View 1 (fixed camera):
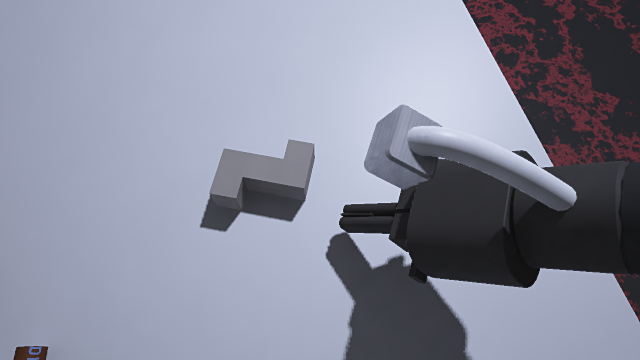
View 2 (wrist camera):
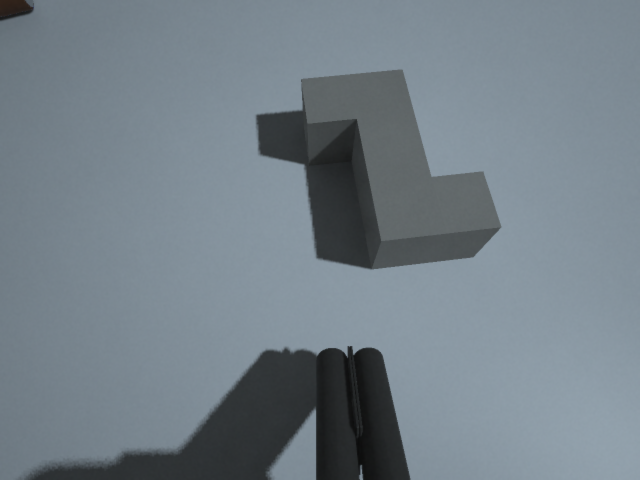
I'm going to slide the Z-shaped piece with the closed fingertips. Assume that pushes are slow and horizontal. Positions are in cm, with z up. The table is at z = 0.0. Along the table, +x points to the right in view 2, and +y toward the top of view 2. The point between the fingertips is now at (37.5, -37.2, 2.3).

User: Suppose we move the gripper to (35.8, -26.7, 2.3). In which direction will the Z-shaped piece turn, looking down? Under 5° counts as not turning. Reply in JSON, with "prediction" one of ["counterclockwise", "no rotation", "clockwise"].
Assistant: {"prediction": "clockwise"}
